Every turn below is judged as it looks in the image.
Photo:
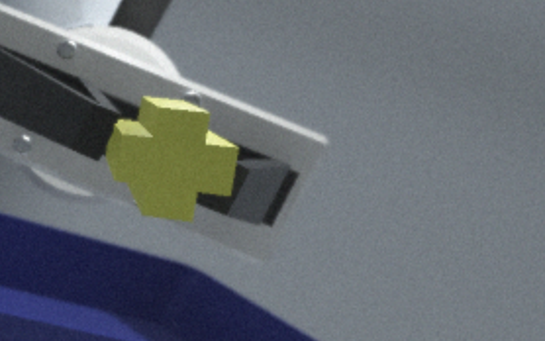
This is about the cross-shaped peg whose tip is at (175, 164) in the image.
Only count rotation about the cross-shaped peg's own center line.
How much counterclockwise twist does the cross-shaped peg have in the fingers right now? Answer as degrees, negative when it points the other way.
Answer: 16.7
